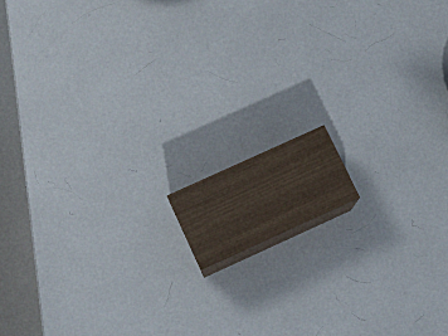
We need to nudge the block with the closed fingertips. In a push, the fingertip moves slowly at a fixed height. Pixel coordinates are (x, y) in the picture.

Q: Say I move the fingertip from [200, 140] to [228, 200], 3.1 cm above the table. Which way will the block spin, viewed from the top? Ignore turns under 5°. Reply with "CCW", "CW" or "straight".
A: CCW
